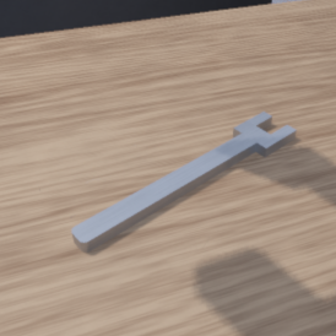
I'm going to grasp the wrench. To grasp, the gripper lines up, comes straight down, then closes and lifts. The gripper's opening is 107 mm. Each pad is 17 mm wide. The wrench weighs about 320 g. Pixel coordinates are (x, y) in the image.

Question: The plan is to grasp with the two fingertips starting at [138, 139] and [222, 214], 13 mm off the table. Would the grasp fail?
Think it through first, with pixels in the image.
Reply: Way in: clear.
Between the pads: nothing. They close 3 mm short of it.
Answer: Yes
